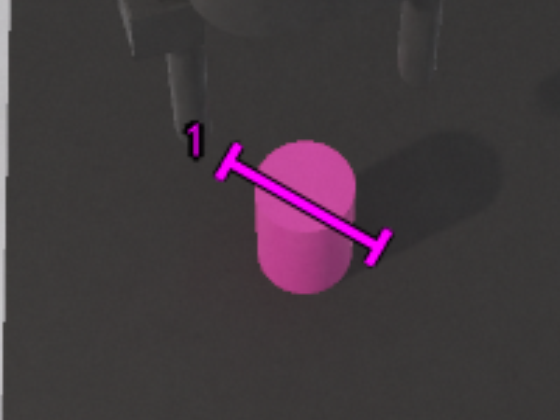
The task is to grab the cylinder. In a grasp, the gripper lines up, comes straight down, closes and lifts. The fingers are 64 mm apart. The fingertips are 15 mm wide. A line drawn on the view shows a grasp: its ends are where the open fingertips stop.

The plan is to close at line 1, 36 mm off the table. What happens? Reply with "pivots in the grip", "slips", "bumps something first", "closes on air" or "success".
success
